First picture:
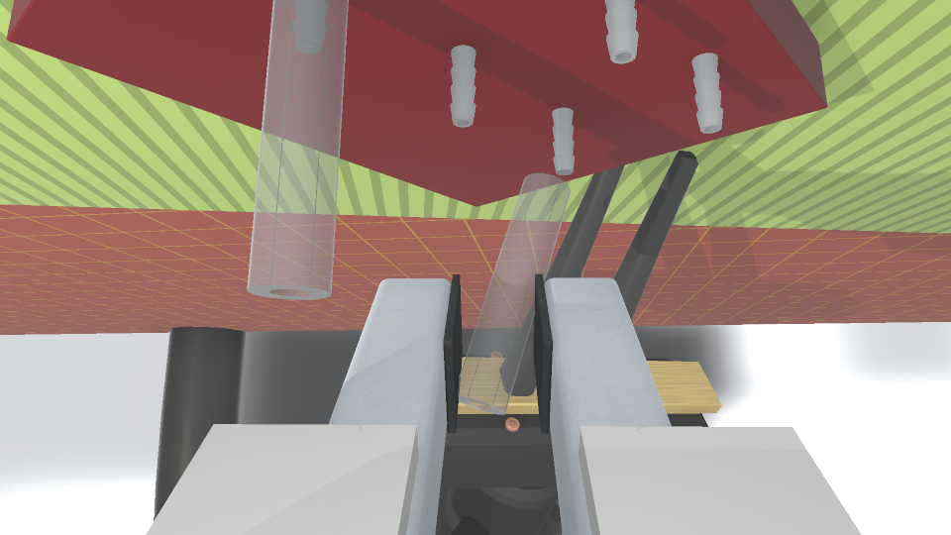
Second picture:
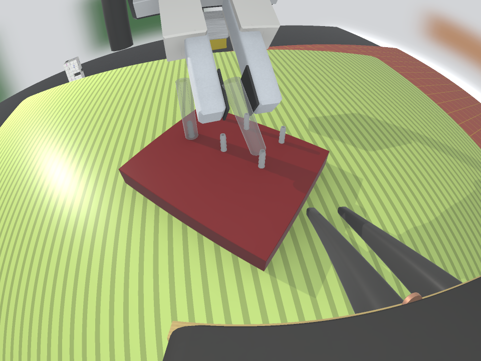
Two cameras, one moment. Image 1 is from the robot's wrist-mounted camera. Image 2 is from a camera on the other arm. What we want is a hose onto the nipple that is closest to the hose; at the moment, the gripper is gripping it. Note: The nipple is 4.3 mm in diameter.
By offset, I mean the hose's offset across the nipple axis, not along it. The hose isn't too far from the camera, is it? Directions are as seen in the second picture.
No, it isn't.

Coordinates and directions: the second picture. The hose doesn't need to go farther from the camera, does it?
Yes, it does.

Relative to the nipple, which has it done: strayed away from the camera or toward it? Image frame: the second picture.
toward

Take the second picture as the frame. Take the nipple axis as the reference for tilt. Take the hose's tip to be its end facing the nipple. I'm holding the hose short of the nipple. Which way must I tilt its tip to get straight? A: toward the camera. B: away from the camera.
B

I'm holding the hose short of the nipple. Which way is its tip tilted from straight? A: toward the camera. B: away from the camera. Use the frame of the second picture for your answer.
A

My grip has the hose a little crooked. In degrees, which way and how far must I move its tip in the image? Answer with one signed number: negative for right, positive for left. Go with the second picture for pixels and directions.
19°

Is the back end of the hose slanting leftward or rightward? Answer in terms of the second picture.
It slants leftward.

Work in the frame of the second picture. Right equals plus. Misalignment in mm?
-3 mm
